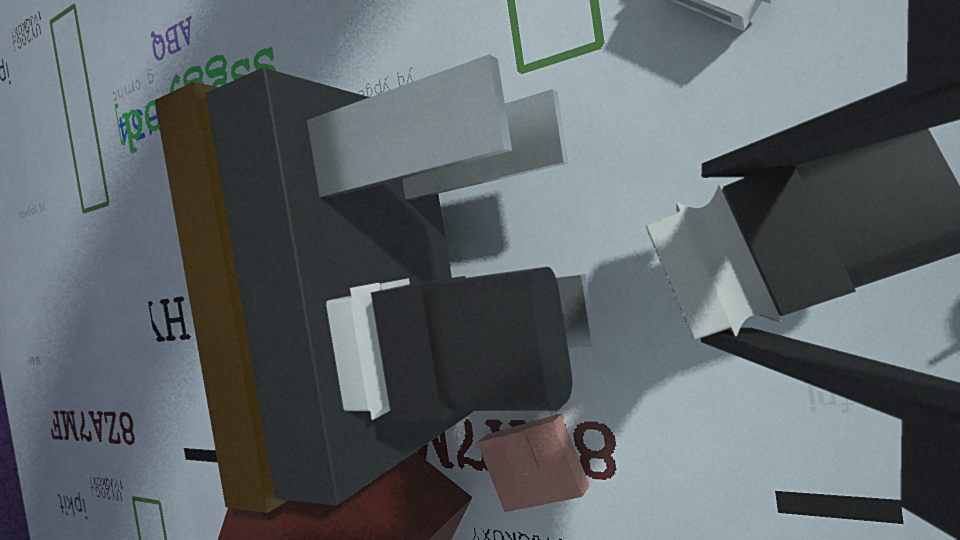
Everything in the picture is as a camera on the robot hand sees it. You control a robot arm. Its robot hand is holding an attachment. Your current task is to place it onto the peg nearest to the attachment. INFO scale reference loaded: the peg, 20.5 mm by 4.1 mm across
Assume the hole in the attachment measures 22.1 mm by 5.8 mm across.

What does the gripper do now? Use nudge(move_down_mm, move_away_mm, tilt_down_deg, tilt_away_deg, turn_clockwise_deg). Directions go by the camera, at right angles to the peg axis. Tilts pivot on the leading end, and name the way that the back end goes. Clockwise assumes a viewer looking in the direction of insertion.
nudge(5.0, 9.8, 15, -10, -7)

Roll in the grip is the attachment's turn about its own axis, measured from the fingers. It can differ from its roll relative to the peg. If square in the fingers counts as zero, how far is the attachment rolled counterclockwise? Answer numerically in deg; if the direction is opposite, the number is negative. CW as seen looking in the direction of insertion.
-6
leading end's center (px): (669, 282)
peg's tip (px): (588, 309)
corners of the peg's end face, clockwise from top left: (580, 274), (585, 273), (596, 343), (592, 346)
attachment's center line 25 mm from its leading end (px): (774, 243)
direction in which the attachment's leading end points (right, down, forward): [-0.88, 0.37, 0.29]
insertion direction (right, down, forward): [-0.87, 0.12, 0.48]
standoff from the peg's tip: 24 mm
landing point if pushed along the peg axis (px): (575, 292)
